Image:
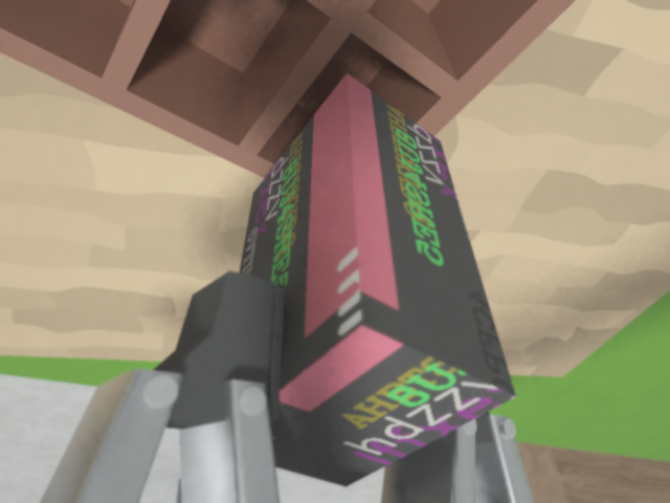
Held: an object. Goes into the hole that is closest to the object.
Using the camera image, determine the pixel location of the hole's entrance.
(346, 127)
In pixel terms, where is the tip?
(343, 167)
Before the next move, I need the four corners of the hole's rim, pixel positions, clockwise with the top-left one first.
(351, 32), (441, 97), (342, 198), (256, 155)
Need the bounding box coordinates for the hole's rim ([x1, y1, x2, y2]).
[256, 32, 441, 198]
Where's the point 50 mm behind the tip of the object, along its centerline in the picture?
(347, 285)
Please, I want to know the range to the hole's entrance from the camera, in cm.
16.8 cm
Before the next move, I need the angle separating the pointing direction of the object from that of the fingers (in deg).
20.9 deg
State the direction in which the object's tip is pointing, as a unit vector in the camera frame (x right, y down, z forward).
[-0.02, -0.69, 0.72]
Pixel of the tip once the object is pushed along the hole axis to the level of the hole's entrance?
(339, 142)
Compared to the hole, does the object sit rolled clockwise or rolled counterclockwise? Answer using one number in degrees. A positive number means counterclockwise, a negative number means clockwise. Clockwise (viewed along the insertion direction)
0.2
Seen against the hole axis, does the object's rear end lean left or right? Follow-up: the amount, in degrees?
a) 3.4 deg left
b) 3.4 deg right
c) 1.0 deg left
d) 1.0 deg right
a
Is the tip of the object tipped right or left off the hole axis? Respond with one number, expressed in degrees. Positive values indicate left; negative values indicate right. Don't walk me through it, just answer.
-3.4
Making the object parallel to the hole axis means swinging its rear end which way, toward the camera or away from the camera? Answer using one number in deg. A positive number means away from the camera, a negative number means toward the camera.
6.0
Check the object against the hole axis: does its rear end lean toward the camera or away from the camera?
Toward
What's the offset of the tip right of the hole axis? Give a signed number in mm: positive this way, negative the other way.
-2.9
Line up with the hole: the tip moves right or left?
Right
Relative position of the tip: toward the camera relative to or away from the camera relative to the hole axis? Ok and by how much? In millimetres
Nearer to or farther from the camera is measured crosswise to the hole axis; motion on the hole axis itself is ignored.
Away, 5.5 mm
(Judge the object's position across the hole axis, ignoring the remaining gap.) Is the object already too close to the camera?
No
